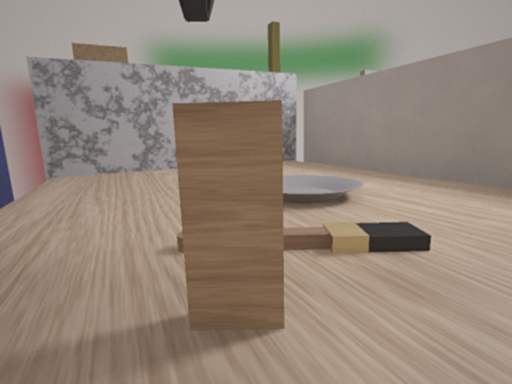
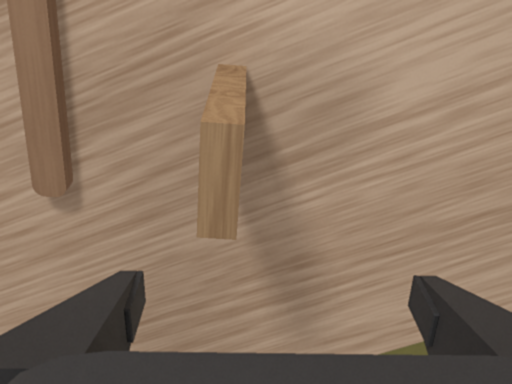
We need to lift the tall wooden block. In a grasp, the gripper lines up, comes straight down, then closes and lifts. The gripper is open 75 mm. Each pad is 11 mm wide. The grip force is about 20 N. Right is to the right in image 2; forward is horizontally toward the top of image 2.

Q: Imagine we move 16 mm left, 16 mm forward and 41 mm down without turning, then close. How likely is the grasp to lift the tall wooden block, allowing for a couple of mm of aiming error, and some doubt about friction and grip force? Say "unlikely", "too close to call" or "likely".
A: too close to call
